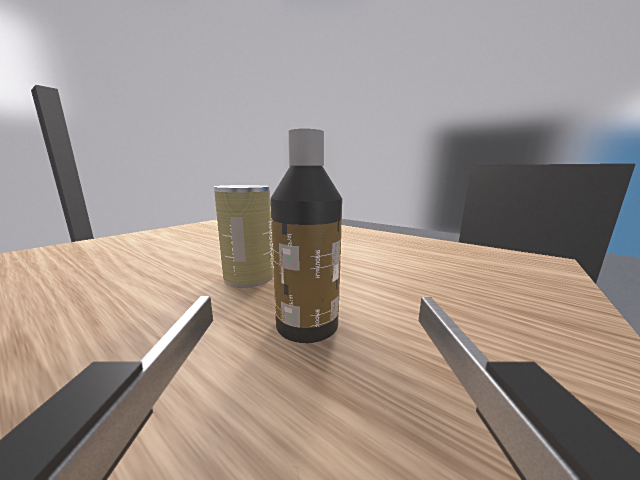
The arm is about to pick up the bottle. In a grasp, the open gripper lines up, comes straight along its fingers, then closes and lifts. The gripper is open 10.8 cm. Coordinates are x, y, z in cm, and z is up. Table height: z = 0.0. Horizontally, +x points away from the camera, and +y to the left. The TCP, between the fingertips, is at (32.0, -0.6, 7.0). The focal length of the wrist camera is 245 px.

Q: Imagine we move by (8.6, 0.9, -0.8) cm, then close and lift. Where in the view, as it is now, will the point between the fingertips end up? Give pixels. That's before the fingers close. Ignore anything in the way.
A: (307, 264)

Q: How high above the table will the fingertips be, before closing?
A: 6.2 cm

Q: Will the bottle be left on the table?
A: No

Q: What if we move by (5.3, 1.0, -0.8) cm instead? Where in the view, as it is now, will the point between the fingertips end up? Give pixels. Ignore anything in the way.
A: (303, 280)

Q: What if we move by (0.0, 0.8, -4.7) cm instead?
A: (301, 380)
